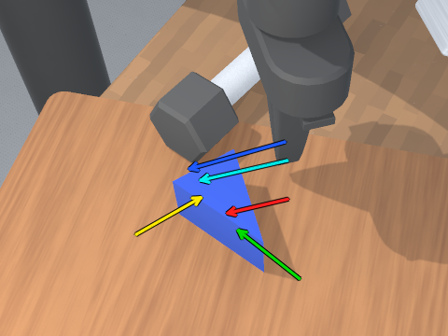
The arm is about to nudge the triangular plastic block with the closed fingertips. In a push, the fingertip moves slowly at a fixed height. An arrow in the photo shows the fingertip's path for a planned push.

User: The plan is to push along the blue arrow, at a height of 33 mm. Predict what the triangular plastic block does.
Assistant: It slides, and turns counterclockwise by about 50° (seen from above).
